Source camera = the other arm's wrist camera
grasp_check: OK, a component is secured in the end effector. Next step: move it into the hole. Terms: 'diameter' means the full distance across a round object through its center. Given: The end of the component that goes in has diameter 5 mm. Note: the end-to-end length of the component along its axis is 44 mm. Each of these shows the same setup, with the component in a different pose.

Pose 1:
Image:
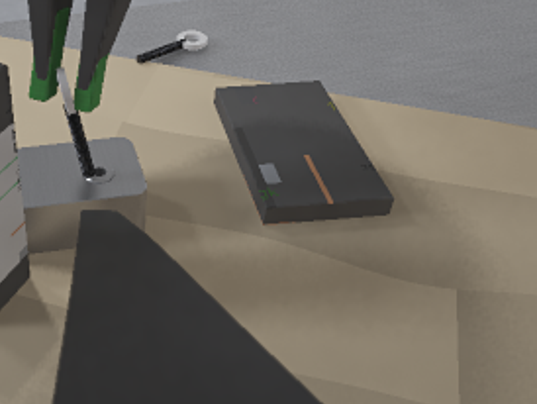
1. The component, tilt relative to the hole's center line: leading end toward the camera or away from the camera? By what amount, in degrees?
Toward, 4.5°

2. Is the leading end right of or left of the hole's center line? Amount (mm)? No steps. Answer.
Left, 3.7 mm

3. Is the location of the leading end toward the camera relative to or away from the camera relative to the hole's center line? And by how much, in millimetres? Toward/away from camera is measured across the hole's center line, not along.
Toward, 3.3 mm
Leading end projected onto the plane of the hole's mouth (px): (89, 177)
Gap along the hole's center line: 1.4 mm

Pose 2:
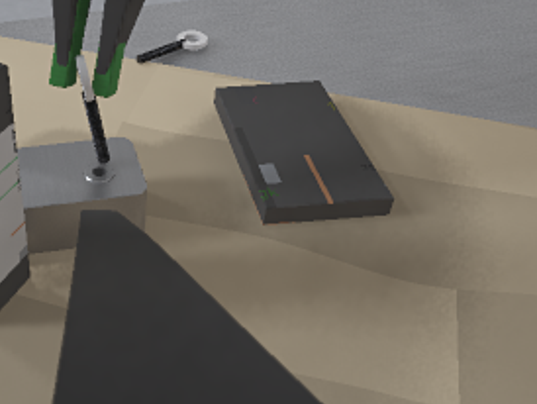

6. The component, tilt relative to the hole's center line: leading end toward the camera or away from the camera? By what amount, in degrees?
Toward, 2.7°

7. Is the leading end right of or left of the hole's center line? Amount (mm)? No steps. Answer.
Right, 1.9 mm

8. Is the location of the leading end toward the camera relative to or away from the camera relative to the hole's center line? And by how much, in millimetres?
Away, 5.4 mm
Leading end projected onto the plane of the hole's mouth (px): (104, 162)
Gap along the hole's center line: 1.3 mm

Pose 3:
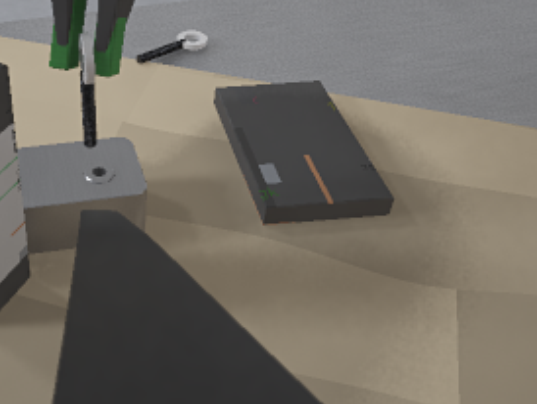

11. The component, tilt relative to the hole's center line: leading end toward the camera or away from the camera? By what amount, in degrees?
Away, 2.5°

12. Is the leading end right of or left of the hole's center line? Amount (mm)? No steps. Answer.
Left, 3.1 mm

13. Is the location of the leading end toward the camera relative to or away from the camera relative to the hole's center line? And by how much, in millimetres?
Toward, 3.0 mm
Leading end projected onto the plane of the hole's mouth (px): (91, 177)
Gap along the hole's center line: 15.6 mm

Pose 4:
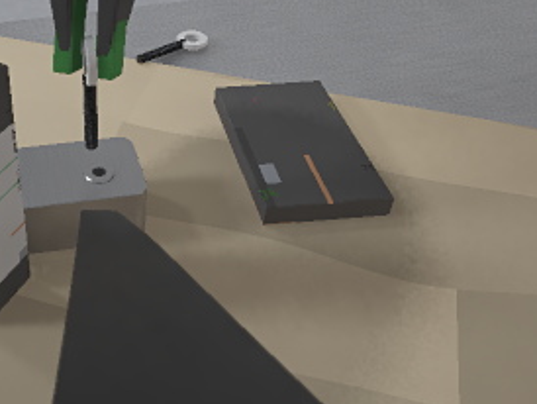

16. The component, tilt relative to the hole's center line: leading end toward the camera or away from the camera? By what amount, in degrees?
Away, 0.8°

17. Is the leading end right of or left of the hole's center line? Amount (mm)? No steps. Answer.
Left, 2.7 mm

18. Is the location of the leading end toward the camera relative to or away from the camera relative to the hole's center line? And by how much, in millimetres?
Toward, 0.2 mm
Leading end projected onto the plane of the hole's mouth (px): (92, 172)
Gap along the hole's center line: 12.3 mm

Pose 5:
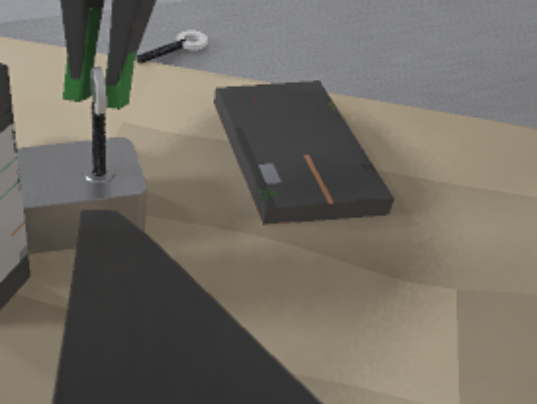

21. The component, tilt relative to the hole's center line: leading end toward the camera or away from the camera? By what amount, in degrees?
0.0°

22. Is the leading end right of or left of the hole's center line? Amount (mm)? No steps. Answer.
0.0 mm

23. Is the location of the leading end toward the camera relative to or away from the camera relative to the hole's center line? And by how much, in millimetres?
0.0 mm
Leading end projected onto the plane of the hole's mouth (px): (99, 171)
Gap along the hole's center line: 0.1 mm

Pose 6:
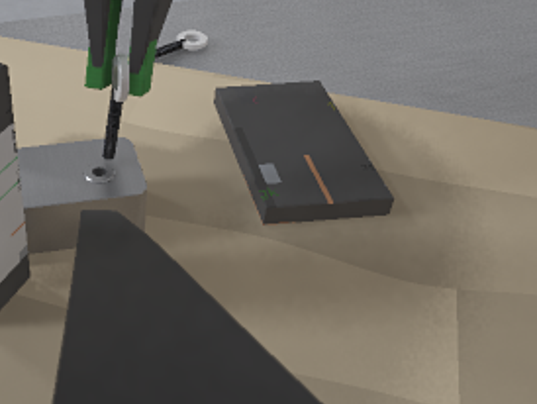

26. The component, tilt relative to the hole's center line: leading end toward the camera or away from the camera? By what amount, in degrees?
Away, 2.3°

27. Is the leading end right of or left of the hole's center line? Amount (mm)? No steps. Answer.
Right, 3.5 mm

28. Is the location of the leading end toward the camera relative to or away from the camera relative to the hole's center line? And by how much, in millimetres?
Away, 6.8 mm
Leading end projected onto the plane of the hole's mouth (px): (108, 160)
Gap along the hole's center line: 2.0 mm

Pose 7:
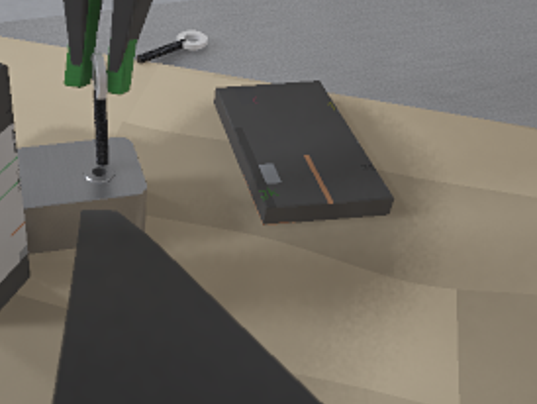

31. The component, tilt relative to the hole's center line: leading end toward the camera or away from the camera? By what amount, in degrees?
Toward, 7.0°

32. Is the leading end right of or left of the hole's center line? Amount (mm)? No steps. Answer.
Right, 1.4 mm

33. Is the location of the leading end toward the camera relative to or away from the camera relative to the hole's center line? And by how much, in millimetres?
Away, 3.6 mm
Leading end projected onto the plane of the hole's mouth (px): (102, 165)
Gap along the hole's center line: 1.3 mm

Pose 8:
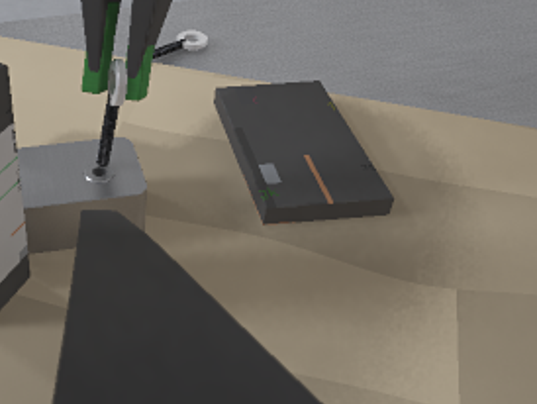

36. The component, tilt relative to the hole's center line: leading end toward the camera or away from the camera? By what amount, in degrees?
Toward, 0.2°

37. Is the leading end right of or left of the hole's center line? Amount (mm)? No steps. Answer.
Right, 1.3 mm

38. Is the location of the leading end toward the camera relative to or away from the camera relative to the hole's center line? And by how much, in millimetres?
Away, 4.0 mm
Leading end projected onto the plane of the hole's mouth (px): (102, 165)
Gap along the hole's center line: 1.0 mm
